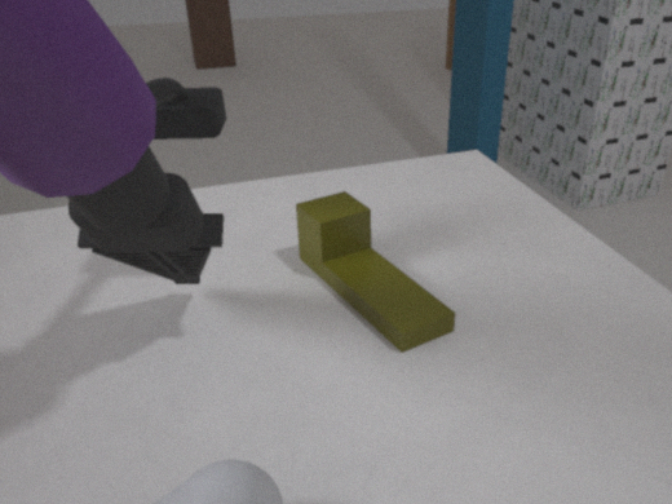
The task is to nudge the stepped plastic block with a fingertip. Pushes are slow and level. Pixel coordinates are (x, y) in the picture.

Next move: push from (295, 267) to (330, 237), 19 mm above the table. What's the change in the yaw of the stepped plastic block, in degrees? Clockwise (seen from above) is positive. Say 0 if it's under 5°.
26
